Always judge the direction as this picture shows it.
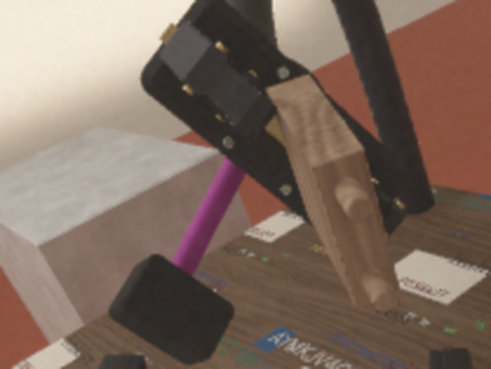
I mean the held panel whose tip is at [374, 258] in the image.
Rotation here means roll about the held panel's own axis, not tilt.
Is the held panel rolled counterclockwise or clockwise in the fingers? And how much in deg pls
clockwise, 31°
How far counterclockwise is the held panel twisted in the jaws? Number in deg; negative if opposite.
-31
